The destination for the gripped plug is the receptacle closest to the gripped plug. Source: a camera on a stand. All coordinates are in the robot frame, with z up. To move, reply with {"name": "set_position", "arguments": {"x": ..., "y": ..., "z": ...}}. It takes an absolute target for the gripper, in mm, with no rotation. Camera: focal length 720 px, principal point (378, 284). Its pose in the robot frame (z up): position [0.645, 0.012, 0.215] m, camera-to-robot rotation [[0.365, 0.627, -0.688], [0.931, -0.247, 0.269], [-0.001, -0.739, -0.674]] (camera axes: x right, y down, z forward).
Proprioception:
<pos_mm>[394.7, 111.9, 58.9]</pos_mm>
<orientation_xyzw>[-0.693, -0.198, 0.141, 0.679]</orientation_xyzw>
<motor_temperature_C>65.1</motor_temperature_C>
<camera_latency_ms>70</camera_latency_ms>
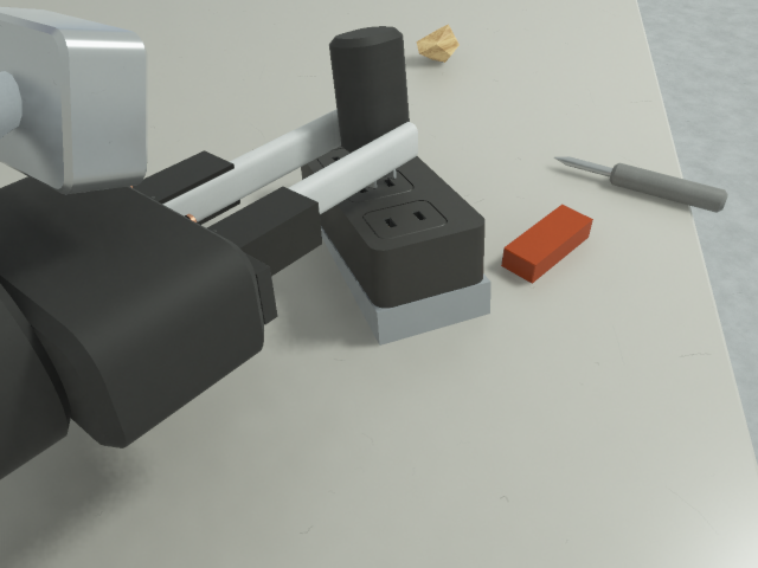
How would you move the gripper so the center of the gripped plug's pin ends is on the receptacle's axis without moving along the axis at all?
{"name": "set_position", "arguments": {"x": 391.2, "y": 110.7, "z": 58.4}}
